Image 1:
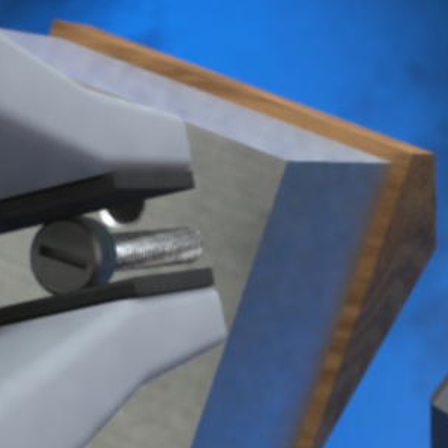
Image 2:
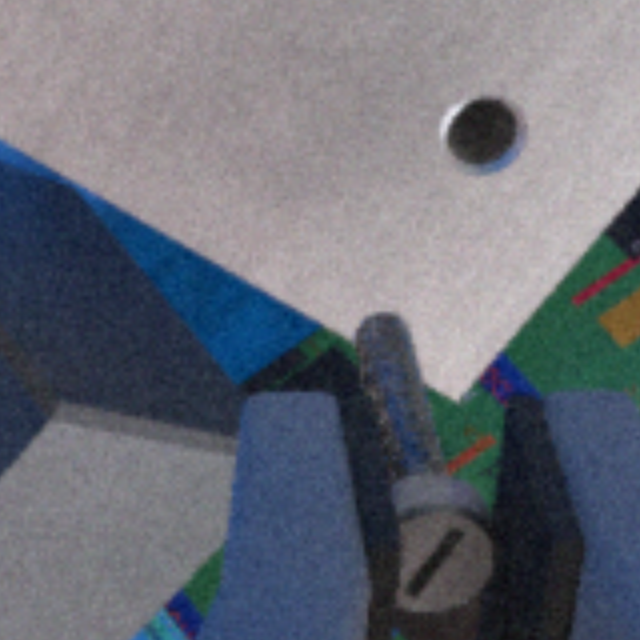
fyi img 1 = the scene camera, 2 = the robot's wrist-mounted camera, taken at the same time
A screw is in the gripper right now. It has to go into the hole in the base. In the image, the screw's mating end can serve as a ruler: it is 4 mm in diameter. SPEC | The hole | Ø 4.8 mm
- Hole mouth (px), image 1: (121, 203)
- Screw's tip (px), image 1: (187, 245)
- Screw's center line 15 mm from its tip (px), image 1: (122, 251)
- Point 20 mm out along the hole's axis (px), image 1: (35, 206)
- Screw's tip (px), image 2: (382, 335)
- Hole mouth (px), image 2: (483, 135)
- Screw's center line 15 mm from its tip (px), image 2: (408, 453)
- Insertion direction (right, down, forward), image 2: [-0.01, -0.64, 0.77]
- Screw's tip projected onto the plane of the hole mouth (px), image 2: (370, 277)
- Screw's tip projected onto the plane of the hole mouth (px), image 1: (217, 242)

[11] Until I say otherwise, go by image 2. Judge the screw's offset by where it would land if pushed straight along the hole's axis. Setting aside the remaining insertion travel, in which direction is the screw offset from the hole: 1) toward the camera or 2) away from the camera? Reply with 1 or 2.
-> 2

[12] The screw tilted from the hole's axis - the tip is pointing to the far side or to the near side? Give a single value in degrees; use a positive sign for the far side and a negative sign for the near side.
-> 1

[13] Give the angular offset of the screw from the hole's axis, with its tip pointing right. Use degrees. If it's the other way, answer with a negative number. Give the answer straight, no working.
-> -1
